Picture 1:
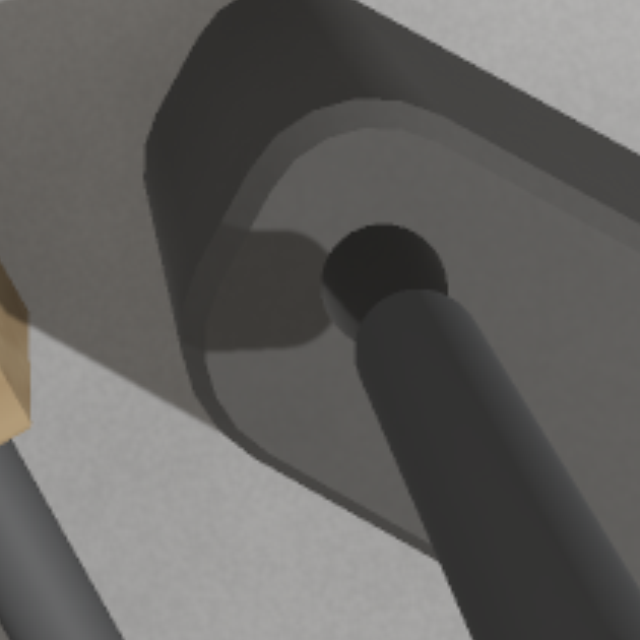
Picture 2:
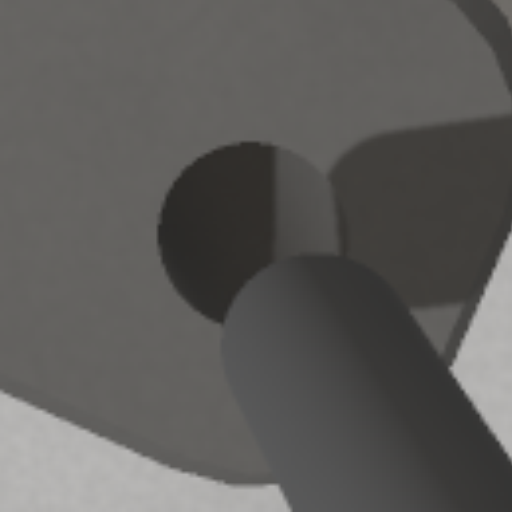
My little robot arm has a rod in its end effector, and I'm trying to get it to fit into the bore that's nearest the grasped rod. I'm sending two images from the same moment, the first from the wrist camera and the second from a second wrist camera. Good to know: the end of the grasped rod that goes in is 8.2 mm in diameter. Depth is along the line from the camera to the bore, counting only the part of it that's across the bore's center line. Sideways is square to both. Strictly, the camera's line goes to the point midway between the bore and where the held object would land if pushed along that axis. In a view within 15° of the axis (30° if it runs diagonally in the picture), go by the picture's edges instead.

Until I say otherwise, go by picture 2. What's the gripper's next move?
It's lined up and straight, so slide it straight in.
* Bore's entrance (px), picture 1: (384, 286)
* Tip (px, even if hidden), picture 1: (415, 344)
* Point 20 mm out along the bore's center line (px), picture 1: (476, 464)
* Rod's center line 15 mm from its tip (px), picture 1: (492, 493)
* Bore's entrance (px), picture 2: (253, 236)
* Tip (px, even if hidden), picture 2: (311, 336)
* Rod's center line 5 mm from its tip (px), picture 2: (352, 406)
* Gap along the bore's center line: 0.0079 m
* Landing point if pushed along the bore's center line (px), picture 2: (254, 240)
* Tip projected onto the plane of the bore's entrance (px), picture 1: (383, 284)
